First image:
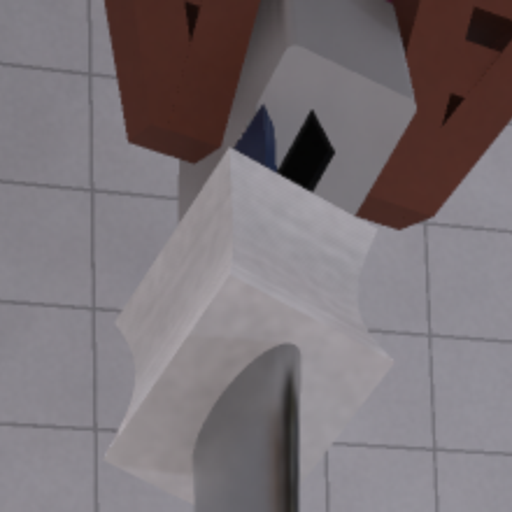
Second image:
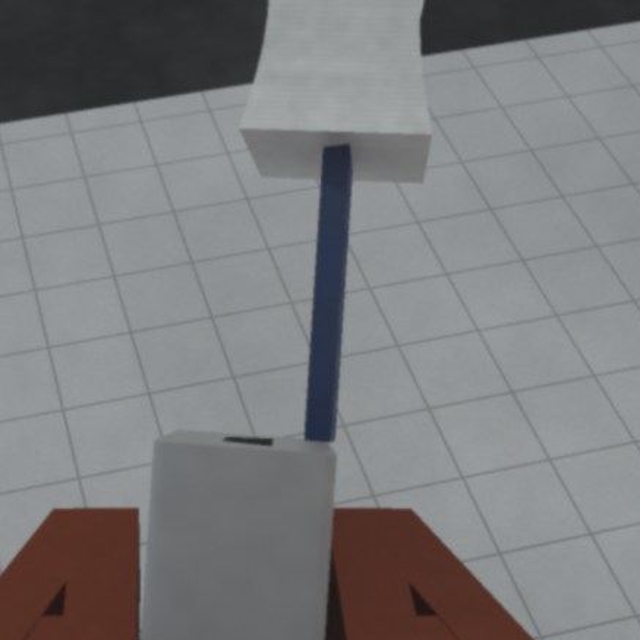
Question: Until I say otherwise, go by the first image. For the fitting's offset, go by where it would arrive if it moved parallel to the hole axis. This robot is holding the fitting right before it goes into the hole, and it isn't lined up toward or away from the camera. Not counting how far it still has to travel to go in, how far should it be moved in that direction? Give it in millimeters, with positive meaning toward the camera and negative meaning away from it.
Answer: -2 mm
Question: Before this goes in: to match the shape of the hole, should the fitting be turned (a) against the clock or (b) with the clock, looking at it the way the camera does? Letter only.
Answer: a
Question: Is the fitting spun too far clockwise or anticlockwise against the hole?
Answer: clockwise
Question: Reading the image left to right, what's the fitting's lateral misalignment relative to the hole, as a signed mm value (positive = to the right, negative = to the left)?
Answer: -3 mm
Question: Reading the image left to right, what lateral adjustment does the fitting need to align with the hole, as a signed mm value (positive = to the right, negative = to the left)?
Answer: +3 mm
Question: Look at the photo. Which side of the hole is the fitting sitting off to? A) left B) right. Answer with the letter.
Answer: A
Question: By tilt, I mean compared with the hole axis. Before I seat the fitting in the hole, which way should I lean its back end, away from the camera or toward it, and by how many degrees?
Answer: Toward the camera, by 2 degrees.
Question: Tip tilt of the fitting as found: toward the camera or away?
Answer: As found, the tip is tilted 2° toward the camera.
